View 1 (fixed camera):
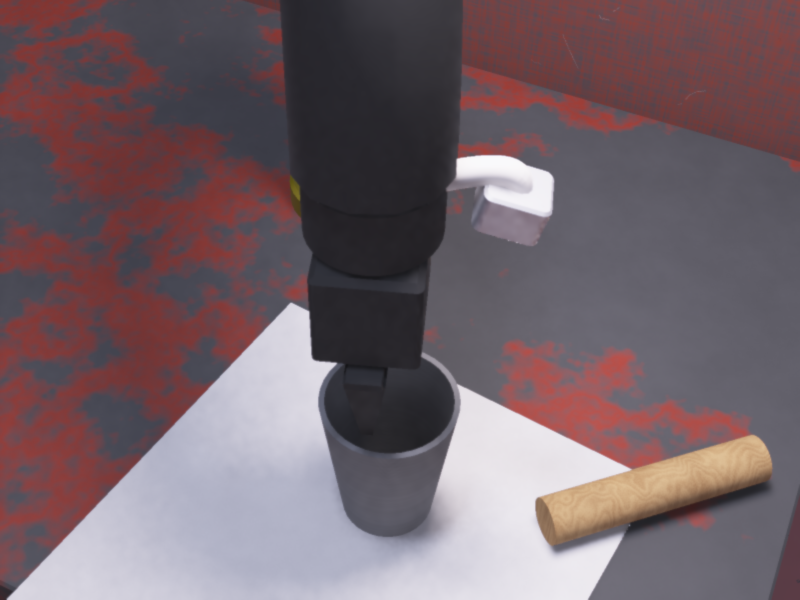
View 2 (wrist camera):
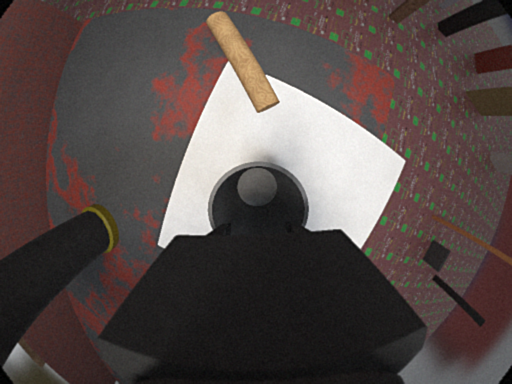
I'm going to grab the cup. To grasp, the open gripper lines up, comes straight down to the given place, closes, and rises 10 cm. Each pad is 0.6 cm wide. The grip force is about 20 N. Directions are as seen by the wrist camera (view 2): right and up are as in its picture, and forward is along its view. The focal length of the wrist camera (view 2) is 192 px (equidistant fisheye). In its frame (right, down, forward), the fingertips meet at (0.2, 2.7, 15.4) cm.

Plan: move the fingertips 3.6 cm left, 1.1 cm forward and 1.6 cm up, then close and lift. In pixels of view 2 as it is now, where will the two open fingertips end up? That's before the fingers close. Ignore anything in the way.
(192, 205) and (241, 204)

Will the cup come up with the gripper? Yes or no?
Yes
